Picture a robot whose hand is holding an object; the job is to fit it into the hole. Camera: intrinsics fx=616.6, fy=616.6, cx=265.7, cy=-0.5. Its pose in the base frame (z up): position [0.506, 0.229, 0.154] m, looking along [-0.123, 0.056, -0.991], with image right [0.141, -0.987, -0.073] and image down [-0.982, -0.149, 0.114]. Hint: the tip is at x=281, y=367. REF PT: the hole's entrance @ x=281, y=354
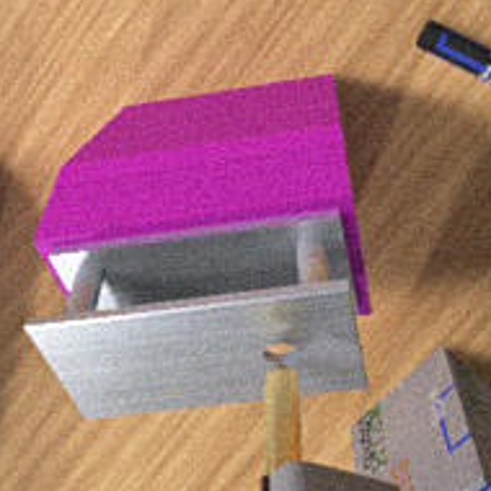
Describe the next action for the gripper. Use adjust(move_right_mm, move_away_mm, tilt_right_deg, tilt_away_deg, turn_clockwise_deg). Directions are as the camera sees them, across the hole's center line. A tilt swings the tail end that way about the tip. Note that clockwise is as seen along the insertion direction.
adjust(0.0, -0.1, 0, 1, 0)
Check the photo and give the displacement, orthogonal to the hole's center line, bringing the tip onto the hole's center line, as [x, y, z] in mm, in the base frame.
[0.1, 0.0, 0.1]
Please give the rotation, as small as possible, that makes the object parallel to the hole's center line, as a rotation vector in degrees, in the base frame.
[1, -1, 0]
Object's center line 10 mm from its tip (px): x=283, y=438
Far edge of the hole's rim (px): x=281, y=364
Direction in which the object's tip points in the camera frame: [0.00, -0.49, 0.87]
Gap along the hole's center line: 2 mm
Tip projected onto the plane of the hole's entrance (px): x=281, y=354
